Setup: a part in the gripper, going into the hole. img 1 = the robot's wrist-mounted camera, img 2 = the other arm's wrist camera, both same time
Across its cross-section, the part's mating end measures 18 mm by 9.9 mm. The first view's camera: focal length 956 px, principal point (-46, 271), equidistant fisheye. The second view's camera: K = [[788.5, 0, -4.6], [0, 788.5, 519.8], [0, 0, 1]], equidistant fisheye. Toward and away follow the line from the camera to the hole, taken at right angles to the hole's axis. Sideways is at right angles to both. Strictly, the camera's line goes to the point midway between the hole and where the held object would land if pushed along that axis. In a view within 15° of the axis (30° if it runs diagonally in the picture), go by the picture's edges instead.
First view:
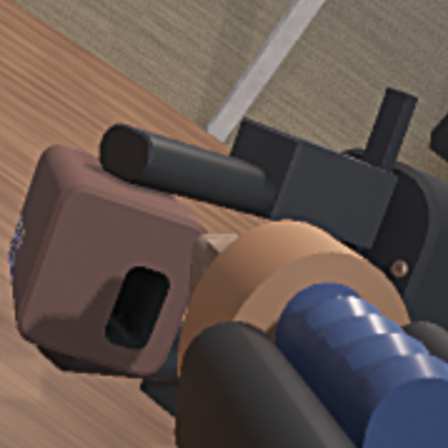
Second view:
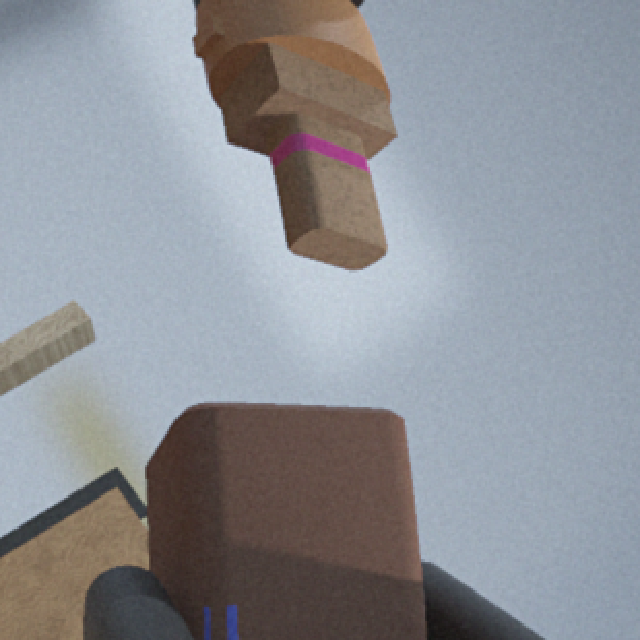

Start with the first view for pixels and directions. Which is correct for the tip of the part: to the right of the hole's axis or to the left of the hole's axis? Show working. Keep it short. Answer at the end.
Tip at (214, 281), hole at (137, 308)
Gap along the axis ≈ 30.0 mm
Pushed straight in, it lands at (181, 241)
Its miss has a component of 40.1 px to the right
Scale that way ≈ 4.64 px/mm
Offset = 40.1 / 4.64 = 8.6 mm
So: Right
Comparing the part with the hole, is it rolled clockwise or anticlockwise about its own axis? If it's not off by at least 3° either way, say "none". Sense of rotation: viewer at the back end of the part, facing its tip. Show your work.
Across its tip, its midline runs from (189, 280) to (239, 281)
Matched to the hole, that would run from (191, 273) to (238, 288)
So it's rolled about 17° anticlockwise
So: Anticlockwise
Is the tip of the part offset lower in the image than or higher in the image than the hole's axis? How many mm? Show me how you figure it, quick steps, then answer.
Tip at (214, 281), hole at (137, 308)
Gap along the axis ≈ 30.0 mm
Pushed straight in, it lands at (181, 241)
Its miss has a component of 67.8 px toward the top of the picture
Scale that way ≈ 4.56 px/mm
Offset = 67.8 / 4.56 = 14.9 mm
So: Higher, 14.9 mm
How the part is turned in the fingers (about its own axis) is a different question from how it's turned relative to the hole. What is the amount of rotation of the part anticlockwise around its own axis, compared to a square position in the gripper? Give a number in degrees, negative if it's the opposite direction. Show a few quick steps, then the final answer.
Across its tip, its midline runs from (189, 280) to (239, 281)
Square in the fingers, that would run from (189, 280) to (239, 281)
So it's rolled about 0°
So: 0
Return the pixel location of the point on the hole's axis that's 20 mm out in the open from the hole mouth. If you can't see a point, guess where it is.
(153, 340)
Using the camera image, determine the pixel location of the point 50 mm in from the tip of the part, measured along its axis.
(307, 388)
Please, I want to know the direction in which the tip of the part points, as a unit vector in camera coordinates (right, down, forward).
[0.01, -0.27, 0.96]
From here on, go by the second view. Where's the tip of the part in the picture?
(339, 251)
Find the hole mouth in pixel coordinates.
(260, 424)
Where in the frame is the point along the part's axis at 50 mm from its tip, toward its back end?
(287, 40)
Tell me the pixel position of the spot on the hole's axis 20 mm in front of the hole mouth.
(246, 307)
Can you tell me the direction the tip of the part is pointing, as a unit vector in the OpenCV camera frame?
[0.00, 0.98, -0.20]
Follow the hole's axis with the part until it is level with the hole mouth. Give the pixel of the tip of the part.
(368, 420)
